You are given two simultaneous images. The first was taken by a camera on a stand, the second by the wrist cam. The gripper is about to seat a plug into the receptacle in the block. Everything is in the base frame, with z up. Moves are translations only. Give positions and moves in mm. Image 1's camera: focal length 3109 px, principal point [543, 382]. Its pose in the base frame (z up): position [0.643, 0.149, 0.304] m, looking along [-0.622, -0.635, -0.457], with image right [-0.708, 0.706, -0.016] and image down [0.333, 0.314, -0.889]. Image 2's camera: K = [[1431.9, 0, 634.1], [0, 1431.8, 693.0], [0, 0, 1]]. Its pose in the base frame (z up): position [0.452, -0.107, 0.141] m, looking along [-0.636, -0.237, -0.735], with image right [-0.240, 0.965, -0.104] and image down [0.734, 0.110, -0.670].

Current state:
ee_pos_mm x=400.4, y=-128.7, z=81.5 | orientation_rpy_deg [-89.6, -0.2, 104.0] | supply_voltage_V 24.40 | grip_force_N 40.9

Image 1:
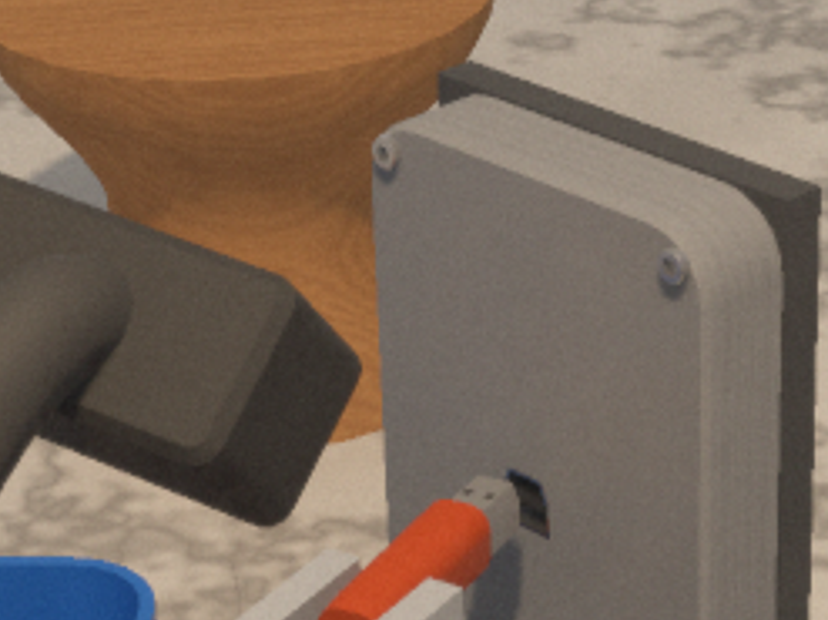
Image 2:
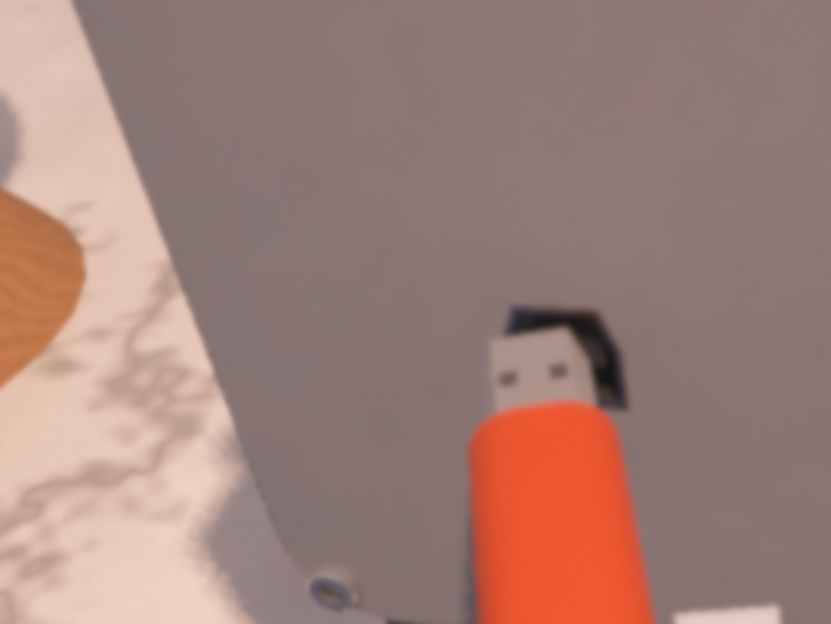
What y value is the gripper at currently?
-128.7 mm
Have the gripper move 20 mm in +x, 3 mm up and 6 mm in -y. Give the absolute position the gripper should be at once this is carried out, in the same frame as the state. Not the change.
x=420.4, y=-134.7, z=84.5
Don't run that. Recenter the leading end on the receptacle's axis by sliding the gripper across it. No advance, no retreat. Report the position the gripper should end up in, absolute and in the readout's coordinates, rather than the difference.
x=400.4, y=-128.9, z=78.6
